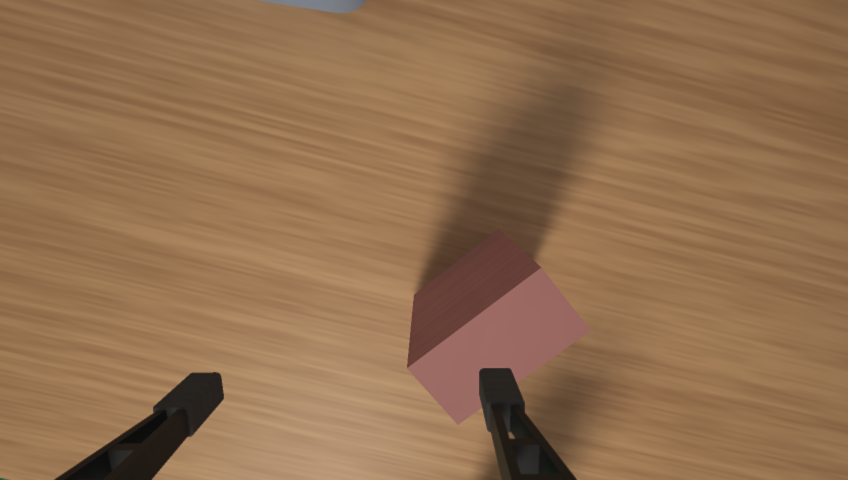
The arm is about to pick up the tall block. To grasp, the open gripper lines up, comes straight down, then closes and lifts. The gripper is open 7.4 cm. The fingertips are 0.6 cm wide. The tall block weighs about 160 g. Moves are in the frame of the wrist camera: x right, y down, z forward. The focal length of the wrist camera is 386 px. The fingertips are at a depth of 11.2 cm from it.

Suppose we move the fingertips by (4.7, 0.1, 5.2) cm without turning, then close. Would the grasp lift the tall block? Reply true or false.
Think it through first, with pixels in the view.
Open fingertips: (396, 341) and (571, 338)
Their height above the table: 7.0 cm
Way in: clear.
The fingers overlap it by 1.5 cm from their tips.
Width at the pads: 5.9 cm
Once gripped, the pads press on it about 20° from head-on.
Weight: about 160 g
Center of mass: (482, 308), 0.5 cm horizontally from the middle of where it's gripped
The pads can hold that.
Answer: true
